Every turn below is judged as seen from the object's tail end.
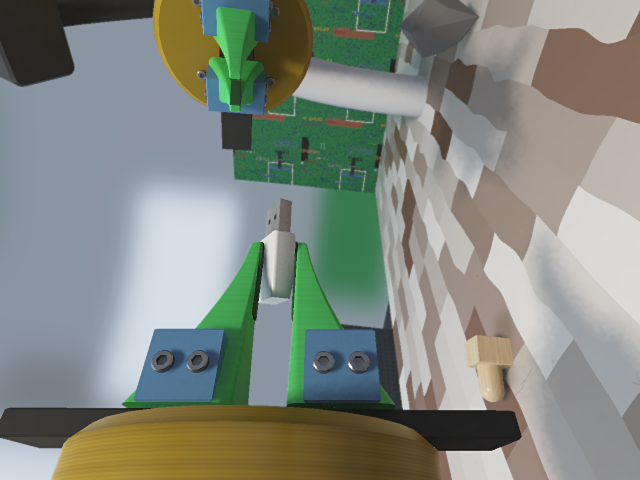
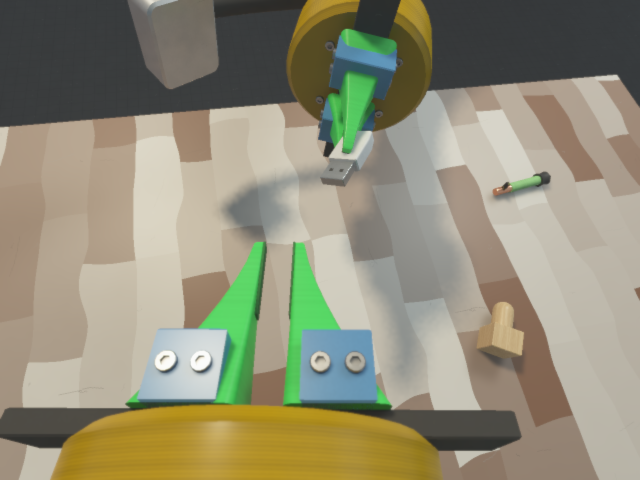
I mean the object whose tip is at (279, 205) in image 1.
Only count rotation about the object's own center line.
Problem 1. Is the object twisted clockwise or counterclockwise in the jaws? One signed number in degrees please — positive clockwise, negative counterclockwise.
29
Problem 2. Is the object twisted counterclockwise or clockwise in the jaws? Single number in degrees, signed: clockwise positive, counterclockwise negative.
29
